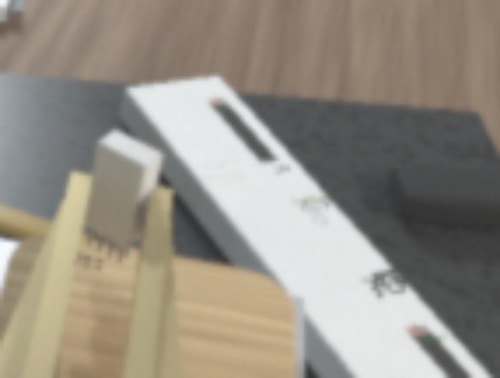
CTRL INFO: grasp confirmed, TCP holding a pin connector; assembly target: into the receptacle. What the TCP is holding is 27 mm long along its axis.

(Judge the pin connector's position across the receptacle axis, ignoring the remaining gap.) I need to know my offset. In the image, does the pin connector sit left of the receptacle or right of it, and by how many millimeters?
Right of it, 4.9 mm
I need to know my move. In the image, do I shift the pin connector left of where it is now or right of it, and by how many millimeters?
Left of it, 4.9 mm
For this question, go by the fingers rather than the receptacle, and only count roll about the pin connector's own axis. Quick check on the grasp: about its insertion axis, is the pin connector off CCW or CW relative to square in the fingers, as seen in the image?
CW
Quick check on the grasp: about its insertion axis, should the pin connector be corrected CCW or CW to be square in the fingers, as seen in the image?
CCW
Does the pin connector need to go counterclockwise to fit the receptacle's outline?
Yes
